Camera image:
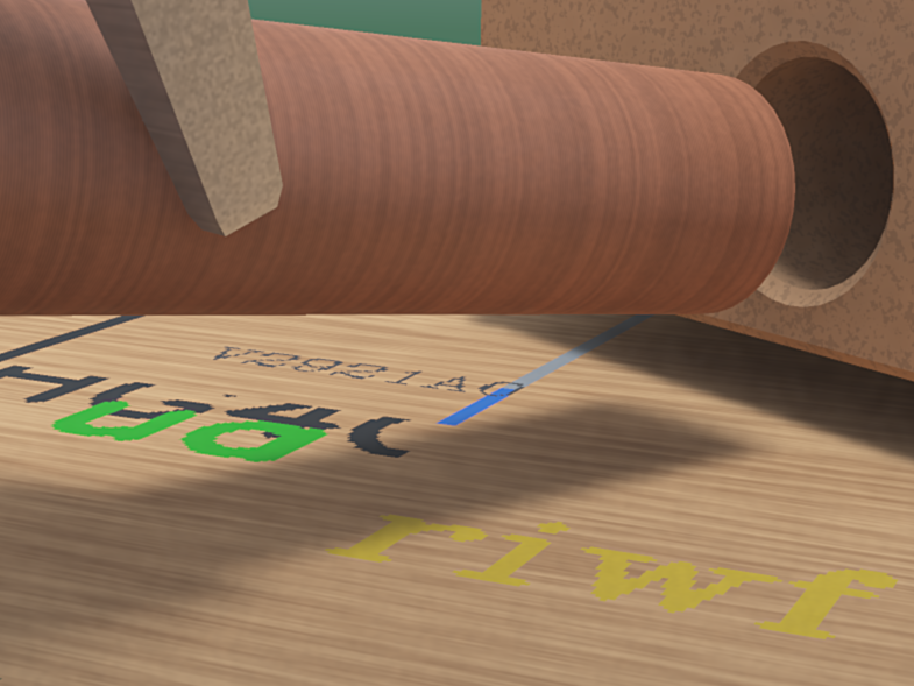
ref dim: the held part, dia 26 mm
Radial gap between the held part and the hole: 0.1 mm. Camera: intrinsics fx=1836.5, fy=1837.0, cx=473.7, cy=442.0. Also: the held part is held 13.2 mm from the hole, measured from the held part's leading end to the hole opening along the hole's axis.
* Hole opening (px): (795, 175)
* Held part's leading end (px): (703, 195)
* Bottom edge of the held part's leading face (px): (703, 314)
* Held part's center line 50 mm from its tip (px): (326, 173)
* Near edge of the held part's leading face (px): (795, 189)
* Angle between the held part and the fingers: 62°
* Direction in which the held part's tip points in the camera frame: [0.77, -0.05, 0.63]
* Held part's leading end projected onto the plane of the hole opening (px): (792, 187)
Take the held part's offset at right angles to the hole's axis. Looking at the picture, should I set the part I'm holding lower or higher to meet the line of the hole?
higher
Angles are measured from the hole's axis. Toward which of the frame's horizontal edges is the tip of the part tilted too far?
Toward the bottom edge
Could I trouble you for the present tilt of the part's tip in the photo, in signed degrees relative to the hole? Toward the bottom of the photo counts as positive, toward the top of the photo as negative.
+6°
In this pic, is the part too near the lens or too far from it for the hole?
Too far
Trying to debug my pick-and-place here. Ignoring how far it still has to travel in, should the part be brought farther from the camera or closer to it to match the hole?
Closer
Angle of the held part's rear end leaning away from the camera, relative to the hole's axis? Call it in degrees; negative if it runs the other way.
-6
